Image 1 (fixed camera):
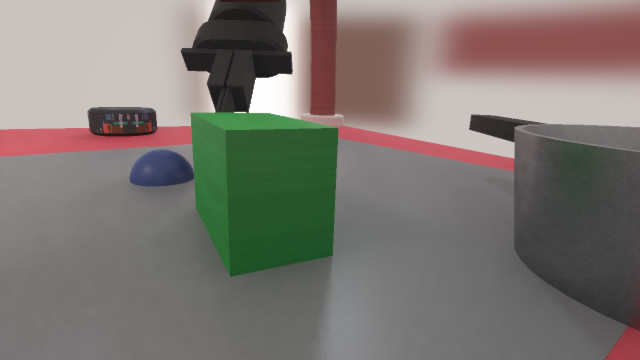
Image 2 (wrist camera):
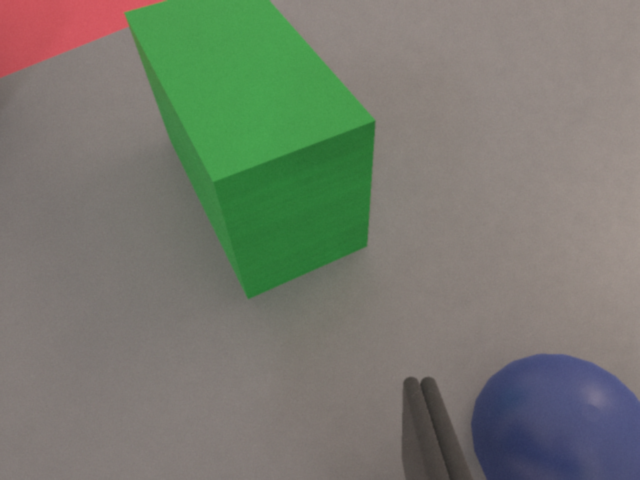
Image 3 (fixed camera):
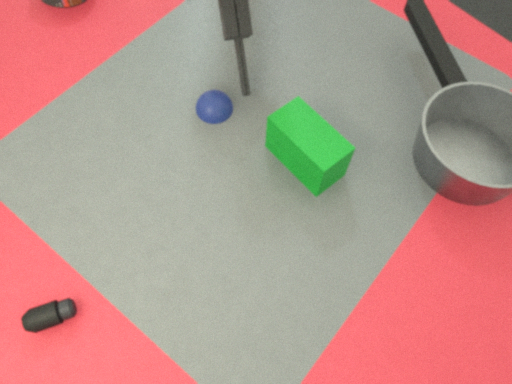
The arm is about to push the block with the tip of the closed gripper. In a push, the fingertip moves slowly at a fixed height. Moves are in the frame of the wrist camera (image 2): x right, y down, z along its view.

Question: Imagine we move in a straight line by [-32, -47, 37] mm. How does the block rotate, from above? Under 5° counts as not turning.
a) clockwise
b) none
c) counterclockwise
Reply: b

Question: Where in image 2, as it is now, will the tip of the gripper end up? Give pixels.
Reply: [295, 227]
